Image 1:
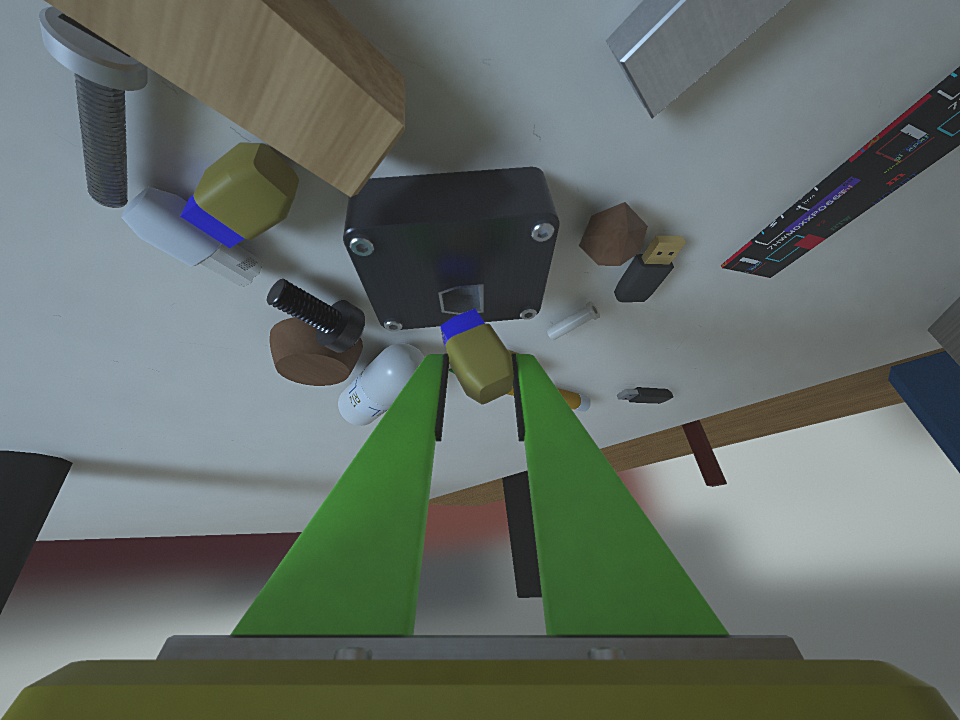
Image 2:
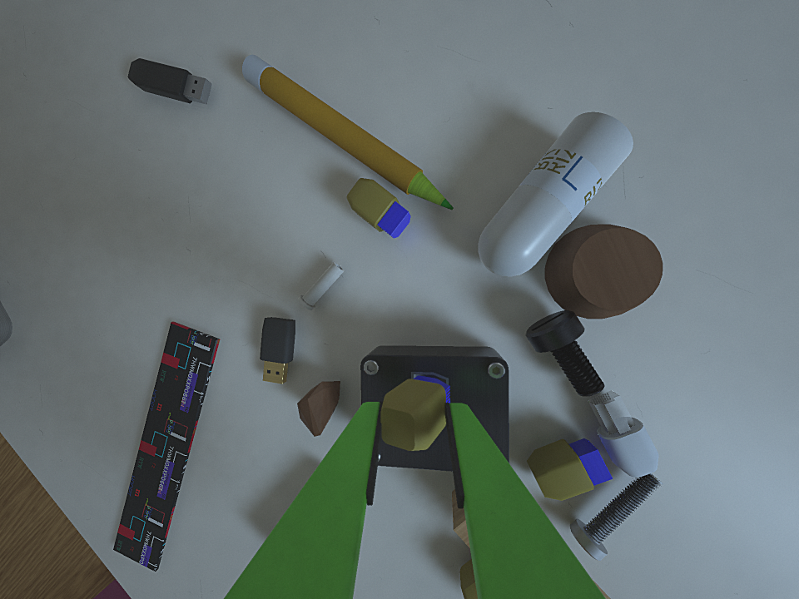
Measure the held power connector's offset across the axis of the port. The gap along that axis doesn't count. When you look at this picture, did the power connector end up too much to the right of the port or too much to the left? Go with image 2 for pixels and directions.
right
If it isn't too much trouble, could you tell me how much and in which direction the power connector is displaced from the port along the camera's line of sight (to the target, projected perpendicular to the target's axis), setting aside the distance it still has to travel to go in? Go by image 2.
2.4 mm toward the camera
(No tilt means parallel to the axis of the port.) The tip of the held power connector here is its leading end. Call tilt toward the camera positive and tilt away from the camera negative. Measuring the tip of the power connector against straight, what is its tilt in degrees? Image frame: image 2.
+6°
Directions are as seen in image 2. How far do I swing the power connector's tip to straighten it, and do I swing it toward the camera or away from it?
6°, away from the camera
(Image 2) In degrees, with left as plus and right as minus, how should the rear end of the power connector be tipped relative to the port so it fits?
-21°
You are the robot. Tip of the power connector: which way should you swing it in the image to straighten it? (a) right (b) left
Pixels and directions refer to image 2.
b
